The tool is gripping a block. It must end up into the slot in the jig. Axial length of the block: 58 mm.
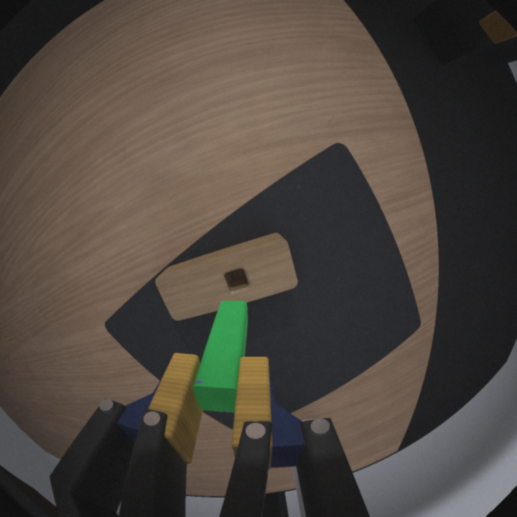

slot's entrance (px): [236, 280]
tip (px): [234, 312]
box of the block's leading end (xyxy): [219, 300, 247, 323]
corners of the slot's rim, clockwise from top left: [222, 274], [243, 268], [249, 287], [229, 293]
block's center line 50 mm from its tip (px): [220, 383]
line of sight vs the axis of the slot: 21 degrees
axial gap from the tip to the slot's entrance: 45 mm
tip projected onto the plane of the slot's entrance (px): [236, 281]
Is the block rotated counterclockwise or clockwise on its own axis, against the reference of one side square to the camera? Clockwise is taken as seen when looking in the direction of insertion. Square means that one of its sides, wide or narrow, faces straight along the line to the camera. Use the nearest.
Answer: counterclockwise
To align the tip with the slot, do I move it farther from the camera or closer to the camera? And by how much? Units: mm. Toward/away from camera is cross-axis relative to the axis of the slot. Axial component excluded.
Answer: closer, 1 mm
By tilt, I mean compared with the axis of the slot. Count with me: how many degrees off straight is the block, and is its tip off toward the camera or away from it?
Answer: 2 degrees, toward the camera.
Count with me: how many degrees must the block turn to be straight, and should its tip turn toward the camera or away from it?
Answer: 2 degrees, away from the camera.
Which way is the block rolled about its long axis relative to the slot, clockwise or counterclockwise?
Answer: clockwise
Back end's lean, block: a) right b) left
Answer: b
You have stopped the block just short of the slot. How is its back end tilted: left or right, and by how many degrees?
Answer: Left, 3°
